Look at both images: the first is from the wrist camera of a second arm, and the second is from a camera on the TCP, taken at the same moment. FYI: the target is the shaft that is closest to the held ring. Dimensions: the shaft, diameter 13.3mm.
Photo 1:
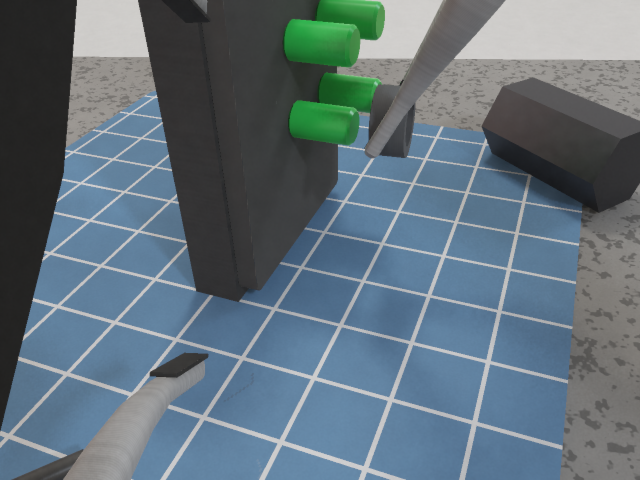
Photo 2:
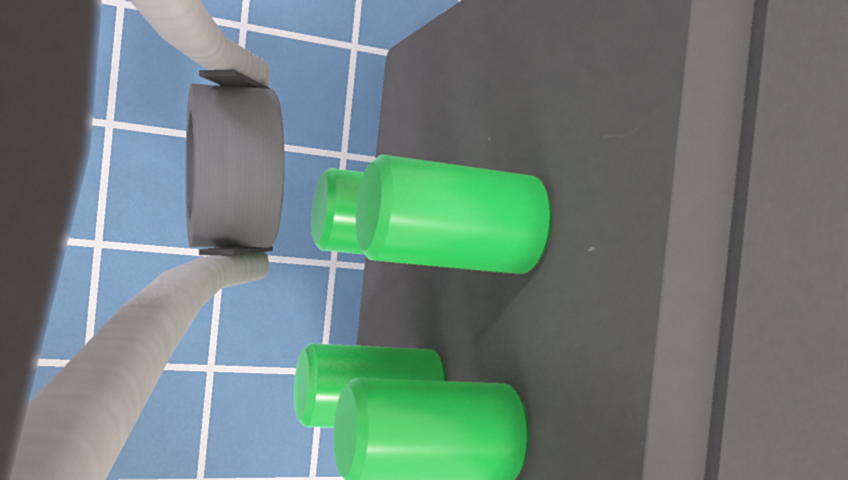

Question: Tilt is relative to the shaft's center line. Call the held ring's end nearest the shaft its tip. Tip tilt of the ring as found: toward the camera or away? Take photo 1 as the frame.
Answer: As found, the tip is tilted 5° toward the camera.
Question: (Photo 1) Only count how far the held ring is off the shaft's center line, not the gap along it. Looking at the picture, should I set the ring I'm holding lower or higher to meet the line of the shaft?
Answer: lower
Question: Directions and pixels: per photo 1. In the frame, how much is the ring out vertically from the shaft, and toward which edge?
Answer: 3.5 mm, toward the top edge
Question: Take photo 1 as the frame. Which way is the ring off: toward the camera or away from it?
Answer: Toward the camera, 7.1 mm.
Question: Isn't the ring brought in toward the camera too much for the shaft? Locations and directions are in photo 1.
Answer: Yes
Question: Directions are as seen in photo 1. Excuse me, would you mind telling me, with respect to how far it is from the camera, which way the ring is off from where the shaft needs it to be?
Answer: Too near the camera
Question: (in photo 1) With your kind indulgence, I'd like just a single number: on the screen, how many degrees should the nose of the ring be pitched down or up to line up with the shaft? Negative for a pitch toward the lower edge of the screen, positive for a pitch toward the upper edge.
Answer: +3°
